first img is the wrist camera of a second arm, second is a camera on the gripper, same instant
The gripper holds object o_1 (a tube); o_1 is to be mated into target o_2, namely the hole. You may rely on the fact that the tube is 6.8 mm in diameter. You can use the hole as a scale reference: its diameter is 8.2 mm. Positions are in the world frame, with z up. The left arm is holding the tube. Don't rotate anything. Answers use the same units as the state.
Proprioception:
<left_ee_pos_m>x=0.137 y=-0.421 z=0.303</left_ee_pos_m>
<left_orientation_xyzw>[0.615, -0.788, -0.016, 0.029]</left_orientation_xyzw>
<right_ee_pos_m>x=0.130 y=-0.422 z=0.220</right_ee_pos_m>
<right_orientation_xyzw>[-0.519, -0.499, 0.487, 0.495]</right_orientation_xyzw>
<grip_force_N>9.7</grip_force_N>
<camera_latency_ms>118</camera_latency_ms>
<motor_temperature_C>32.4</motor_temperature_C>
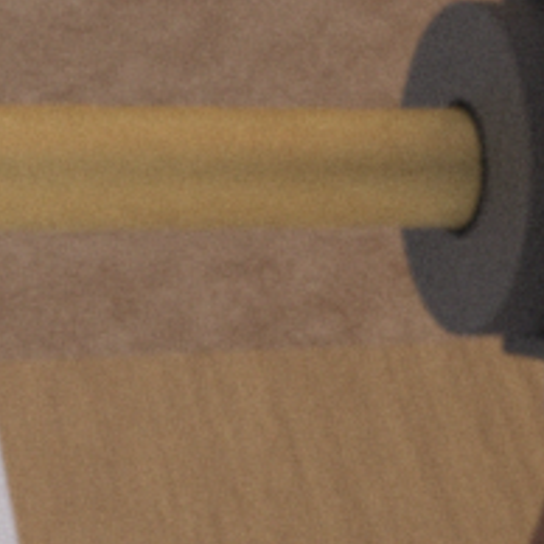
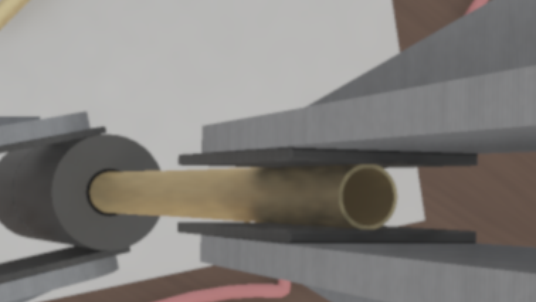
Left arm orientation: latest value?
[0.615, -0.788, -0.016, 0.029]

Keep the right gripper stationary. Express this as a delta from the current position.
x=0.000 y=0.000 z=0.000
